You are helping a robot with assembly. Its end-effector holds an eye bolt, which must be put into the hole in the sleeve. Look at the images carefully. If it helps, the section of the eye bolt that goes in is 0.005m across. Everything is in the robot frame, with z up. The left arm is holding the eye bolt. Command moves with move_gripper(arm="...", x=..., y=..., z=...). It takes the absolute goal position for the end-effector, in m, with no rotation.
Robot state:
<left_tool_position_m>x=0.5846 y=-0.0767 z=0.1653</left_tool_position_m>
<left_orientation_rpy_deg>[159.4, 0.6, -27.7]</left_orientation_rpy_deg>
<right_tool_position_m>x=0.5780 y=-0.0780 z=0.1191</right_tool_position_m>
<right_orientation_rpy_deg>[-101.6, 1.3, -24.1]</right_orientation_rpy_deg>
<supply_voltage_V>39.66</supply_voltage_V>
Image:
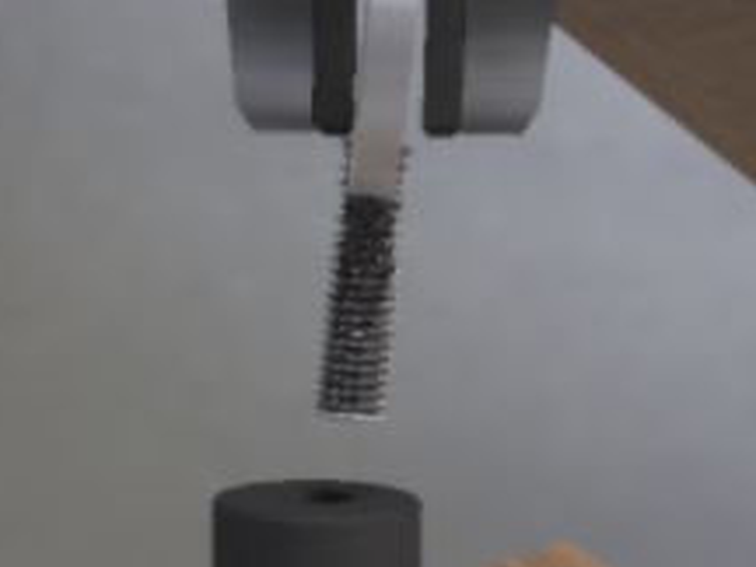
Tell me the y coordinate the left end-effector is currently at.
-0.0767

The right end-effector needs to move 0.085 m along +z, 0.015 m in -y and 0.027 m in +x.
move_gripper(arm="right", x=0.6050, y=-0.0930, z=0.2041)

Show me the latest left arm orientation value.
[159.4, 0.6, -27.7]
